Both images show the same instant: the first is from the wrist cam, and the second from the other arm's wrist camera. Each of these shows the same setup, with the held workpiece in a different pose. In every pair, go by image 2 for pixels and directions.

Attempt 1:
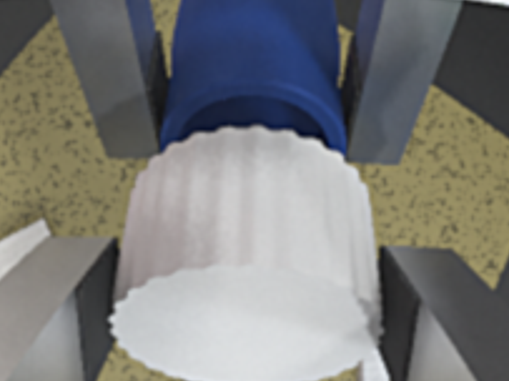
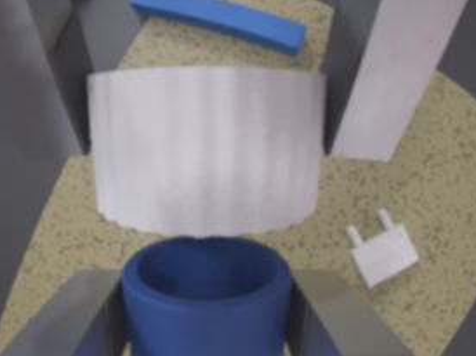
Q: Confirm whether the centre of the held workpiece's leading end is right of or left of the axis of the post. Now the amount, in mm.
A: 0.2 mm right

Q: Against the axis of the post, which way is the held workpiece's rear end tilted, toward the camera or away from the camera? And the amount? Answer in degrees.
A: 0 degrees

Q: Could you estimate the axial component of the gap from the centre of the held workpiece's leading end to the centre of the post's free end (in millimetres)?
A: 18.1

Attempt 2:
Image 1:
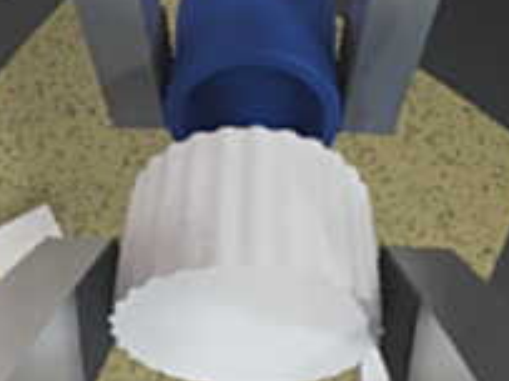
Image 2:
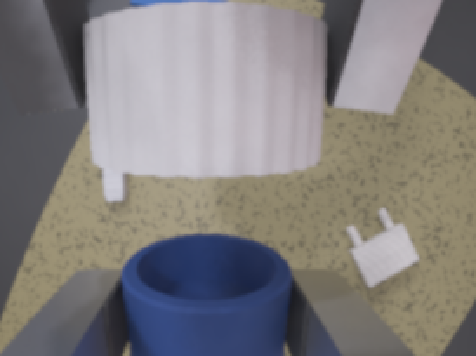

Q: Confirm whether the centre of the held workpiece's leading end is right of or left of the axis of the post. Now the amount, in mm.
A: 0.0 mm

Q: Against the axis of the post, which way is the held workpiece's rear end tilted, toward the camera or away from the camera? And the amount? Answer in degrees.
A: 0 degrees

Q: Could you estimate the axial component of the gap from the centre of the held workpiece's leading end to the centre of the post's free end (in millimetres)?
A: 29.0

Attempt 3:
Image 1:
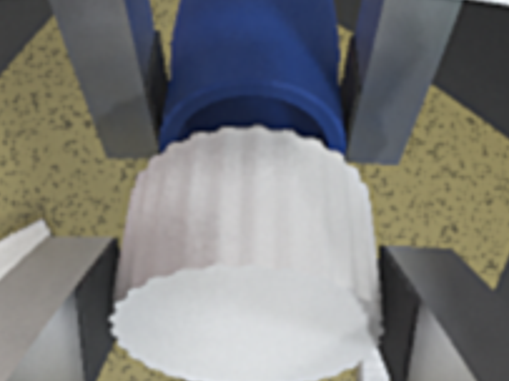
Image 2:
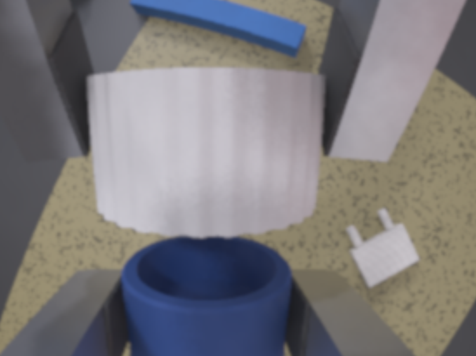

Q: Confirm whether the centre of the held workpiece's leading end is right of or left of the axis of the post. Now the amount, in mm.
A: 0.0 mm

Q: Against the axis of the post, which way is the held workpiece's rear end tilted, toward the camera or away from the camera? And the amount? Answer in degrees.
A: 0 degrees

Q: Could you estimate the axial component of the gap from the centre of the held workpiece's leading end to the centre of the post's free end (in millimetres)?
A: 17.9

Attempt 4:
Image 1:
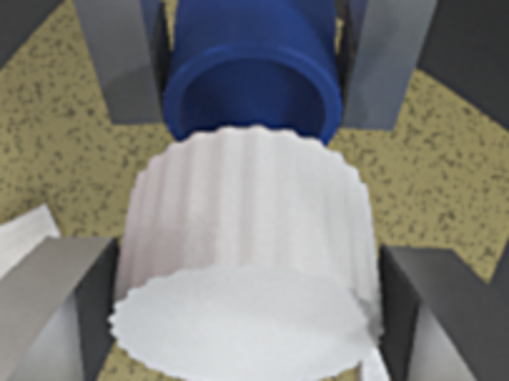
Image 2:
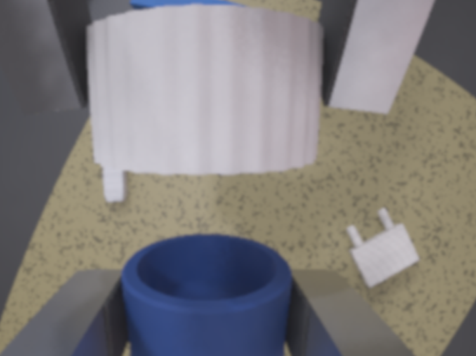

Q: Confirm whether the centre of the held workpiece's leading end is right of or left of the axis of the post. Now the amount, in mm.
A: 0.2 mm left

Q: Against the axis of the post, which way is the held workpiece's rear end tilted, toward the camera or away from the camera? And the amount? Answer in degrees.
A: 1 degree away

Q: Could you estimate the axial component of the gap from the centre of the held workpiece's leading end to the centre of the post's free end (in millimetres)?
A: 28.7

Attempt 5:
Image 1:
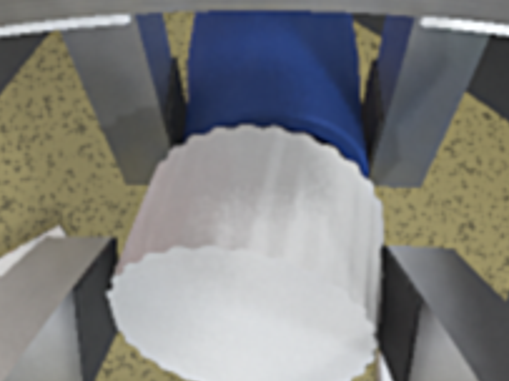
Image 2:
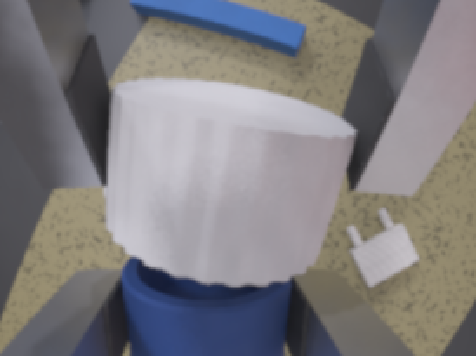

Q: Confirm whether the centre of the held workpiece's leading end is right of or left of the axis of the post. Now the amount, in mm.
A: 2.0 mm right

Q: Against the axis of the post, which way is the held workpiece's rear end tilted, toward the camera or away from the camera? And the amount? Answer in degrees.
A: 7 degrees toward

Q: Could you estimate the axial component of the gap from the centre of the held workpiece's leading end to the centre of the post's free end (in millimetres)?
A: 12.2

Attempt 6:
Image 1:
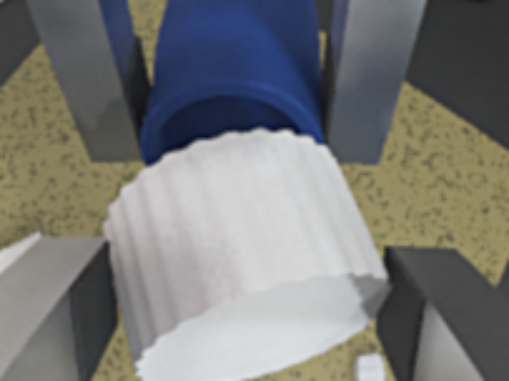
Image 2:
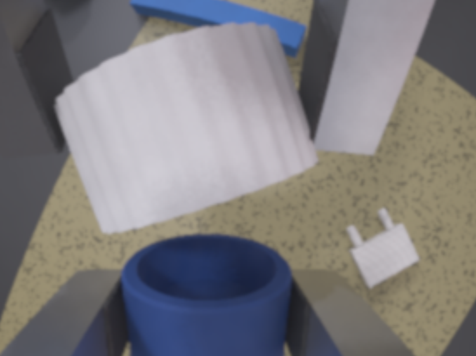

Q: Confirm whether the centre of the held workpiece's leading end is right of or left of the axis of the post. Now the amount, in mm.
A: 0.5 mm right

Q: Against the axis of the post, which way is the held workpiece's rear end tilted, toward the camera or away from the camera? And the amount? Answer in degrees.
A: 10 degrees away

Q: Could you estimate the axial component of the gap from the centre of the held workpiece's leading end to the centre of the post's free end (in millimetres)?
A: 20.3
